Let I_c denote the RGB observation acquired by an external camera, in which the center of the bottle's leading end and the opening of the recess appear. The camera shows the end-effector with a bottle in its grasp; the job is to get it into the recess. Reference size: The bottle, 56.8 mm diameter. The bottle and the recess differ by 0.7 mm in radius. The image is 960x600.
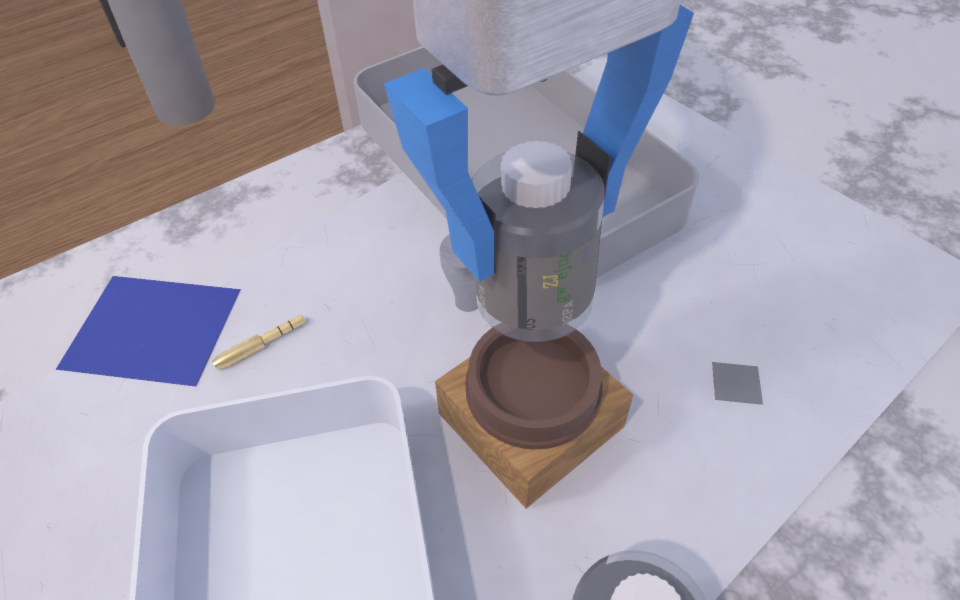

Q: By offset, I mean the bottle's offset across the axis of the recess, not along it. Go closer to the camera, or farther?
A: Closer.
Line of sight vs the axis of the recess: 33.5°
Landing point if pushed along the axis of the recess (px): (531,350)
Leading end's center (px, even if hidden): (534,298)
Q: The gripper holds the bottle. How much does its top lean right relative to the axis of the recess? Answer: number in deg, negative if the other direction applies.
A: -2.2
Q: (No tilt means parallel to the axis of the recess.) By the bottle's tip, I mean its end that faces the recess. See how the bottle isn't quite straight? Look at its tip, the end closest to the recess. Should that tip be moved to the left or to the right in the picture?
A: Left
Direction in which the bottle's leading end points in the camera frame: [0.05, 0.66, 0.75]
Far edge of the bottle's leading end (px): (537,260)
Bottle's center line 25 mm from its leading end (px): (535,262)
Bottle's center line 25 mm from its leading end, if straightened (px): (537,264)
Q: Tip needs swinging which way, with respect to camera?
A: Away from the camera.
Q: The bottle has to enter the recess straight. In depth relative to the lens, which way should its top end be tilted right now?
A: Toward the lens
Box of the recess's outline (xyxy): [479, 324, 589, 417]
